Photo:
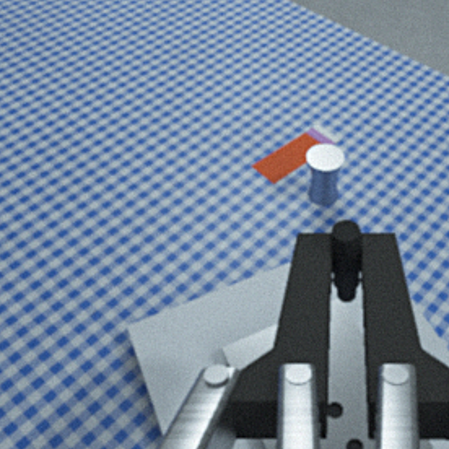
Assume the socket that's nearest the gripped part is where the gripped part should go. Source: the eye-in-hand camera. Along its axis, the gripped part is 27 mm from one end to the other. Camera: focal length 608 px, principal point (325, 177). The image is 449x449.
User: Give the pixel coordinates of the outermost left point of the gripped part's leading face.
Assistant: (336, 294)

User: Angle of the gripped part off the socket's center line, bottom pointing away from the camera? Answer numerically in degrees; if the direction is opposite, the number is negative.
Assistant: -1

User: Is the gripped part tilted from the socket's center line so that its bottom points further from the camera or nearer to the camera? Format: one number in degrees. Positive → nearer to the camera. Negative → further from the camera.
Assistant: 1

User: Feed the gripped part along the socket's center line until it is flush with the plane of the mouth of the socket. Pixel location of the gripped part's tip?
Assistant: (334, 398)

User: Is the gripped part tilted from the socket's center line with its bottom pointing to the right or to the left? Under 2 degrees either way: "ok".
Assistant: right

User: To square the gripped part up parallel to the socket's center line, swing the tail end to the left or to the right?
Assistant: right

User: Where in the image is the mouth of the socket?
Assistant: (334, 410)

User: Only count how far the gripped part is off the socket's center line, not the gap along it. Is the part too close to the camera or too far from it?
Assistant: Too far

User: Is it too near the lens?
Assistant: No

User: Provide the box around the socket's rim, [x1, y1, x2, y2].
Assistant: [326, 401, 343, 418]

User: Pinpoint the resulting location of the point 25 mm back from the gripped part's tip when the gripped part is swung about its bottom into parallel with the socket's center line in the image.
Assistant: (353, 238)

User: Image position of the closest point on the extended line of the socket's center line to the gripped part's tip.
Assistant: (347, 307)

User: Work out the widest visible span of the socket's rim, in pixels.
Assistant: 17 px

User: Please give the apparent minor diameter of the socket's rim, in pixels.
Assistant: 17 px

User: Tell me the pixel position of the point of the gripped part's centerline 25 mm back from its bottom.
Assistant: (346, 235)

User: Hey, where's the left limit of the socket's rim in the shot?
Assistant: (326, 408)

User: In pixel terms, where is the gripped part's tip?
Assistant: (346, 294)
